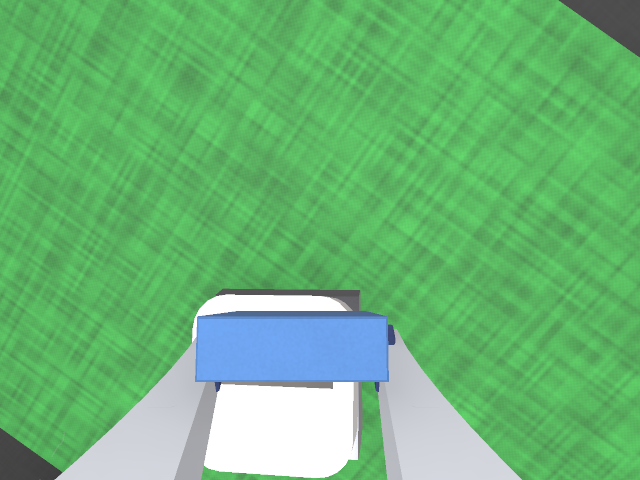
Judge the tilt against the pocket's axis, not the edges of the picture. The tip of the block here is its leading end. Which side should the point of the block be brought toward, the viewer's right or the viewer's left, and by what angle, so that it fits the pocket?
The viewer's right, 8°
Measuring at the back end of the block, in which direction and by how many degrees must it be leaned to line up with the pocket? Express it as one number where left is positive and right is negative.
+8°
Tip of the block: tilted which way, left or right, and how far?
8° to the left
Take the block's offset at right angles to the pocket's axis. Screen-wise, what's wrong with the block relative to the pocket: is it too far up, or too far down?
It's too far up on the screen.
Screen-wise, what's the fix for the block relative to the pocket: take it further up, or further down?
Take it further down on the screen.
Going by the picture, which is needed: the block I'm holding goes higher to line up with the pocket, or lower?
lower
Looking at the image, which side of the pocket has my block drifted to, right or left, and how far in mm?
Right, 11.5 mm
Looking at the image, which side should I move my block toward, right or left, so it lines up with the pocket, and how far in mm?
Left, 11.5 mm
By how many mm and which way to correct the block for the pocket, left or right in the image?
11.5 mm left
